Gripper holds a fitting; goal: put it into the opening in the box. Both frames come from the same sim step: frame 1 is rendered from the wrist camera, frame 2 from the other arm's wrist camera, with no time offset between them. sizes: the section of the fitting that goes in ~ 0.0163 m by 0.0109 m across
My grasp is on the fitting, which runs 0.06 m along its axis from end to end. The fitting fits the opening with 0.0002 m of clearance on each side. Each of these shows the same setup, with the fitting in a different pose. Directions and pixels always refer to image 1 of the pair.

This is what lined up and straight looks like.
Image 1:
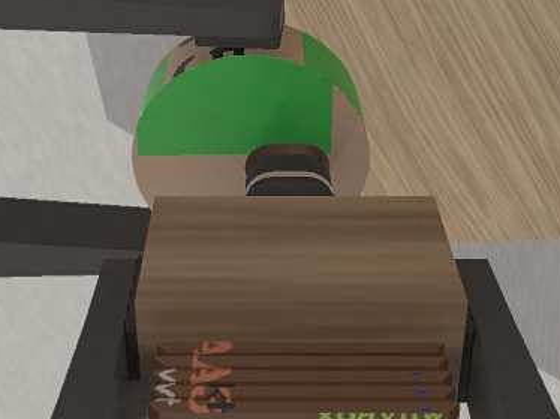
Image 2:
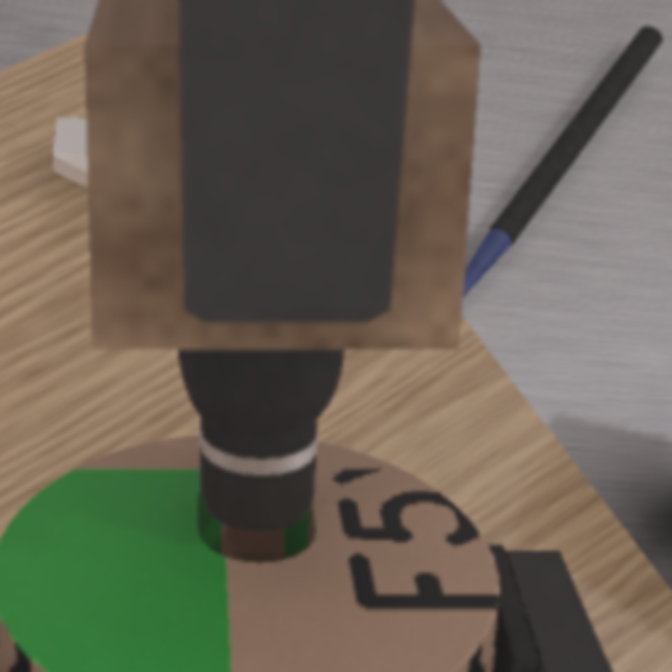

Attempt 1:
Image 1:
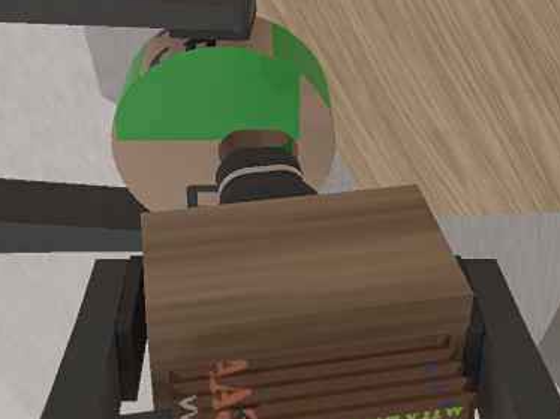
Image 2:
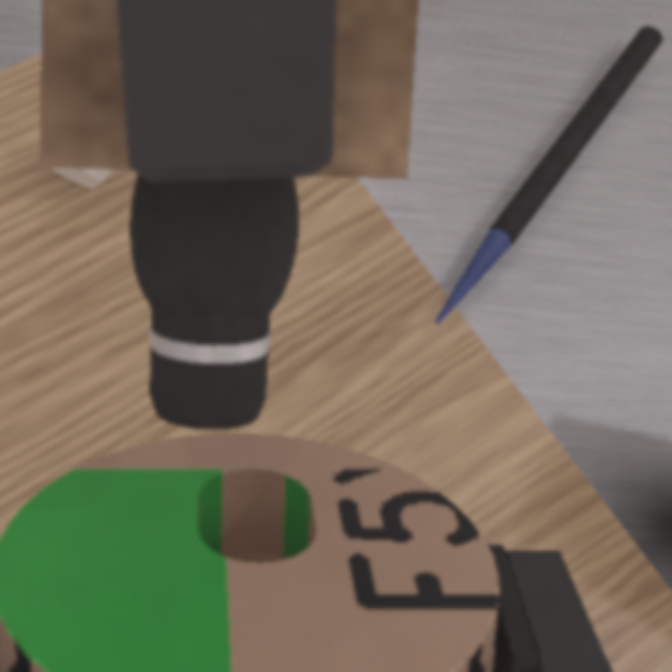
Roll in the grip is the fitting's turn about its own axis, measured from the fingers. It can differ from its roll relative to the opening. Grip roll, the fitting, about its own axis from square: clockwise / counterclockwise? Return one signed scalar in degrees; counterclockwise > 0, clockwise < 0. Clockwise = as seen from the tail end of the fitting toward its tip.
0
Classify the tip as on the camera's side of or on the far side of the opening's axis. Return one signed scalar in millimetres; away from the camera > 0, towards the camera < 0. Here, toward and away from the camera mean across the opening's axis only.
-4.9
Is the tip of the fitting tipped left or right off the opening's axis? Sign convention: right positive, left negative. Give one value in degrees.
-9
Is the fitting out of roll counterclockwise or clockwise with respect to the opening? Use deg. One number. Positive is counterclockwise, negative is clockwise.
0
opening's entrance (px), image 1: (258, 152)
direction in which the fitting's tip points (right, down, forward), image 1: [-0.15, -0.45, 0.88]

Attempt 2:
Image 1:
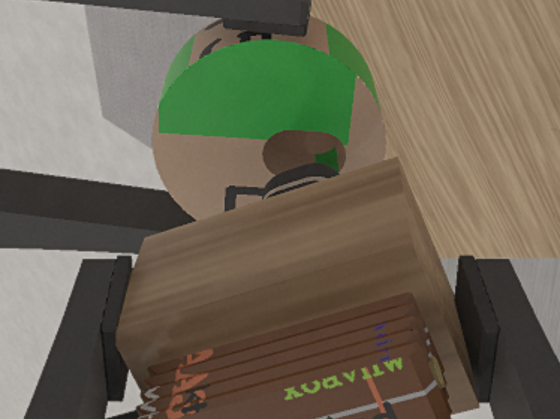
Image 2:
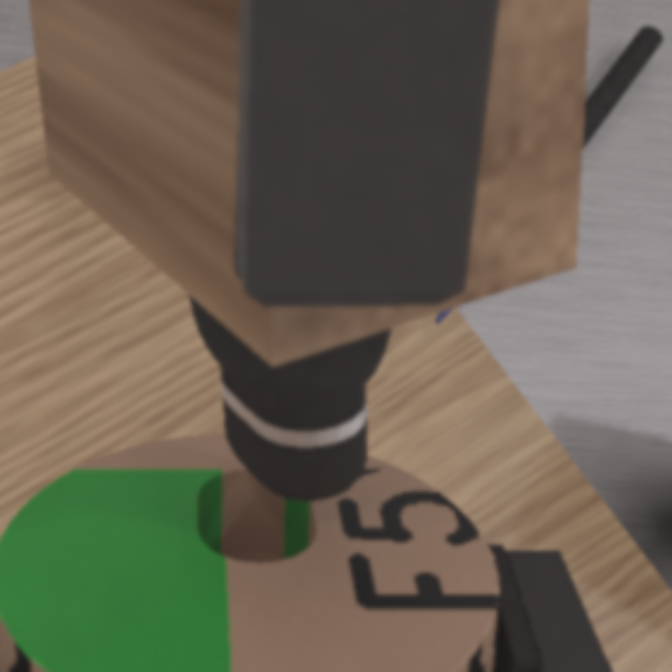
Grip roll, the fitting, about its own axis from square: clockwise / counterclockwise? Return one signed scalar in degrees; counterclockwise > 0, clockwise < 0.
+22
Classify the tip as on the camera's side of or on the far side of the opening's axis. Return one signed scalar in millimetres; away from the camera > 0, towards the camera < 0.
+3.7
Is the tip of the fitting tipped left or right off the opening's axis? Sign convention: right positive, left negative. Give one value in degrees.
+3
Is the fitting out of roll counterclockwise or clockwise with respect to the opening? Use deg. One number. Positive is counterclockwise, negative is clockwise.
+26
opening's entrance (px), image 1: (304, 155)
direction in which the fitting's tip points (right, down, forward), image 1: [0.10, -0.30, 0.95]

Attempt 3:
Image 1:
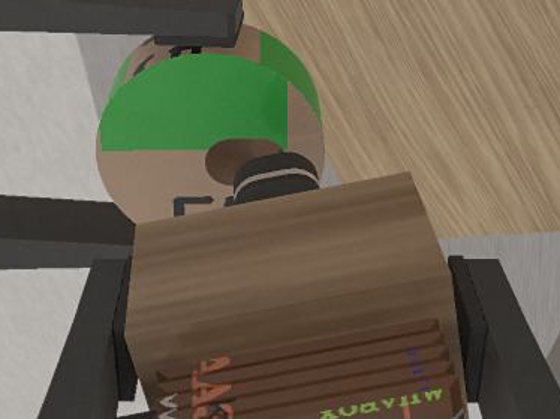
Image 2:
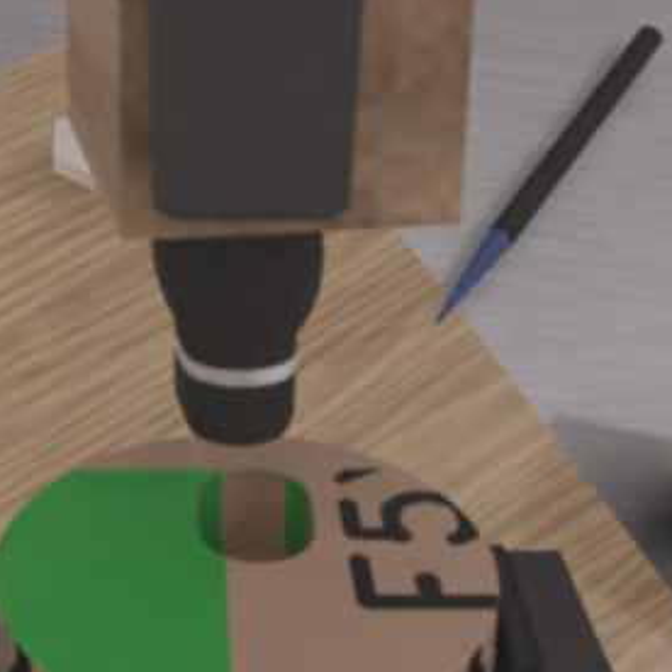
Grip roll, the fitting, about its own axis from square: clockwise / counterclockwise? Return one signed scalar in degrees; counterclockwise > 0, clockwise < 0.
+11
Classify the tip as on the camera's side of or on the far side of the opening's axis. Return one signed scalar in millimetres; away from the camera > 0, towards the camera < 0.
-2.2
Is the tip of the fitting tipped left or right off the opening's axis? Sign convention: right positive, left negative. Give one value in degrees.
-4
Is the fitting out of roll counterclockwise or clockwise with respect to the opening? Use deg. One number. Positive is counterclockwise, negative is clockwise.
+10
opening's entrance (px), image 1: (246, 162)
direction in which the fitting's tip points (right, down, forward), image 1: [-0.05, -0.39, 0.92]
